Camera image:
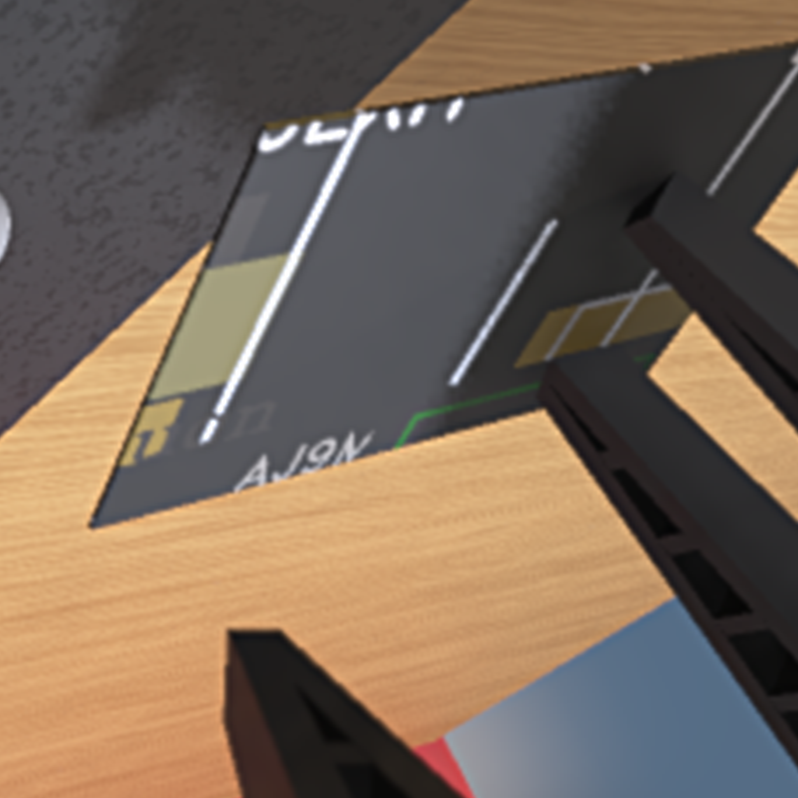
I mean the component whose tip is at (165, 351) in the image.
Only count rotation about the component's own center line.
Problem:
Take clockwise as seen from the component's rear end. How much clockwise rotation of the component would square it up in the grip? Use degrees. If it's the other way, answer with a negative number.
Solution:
-30

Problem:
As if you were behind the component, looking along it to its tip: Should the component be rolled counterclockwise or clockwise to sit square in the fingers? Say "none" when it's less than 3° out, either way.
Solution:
Counterclockwise
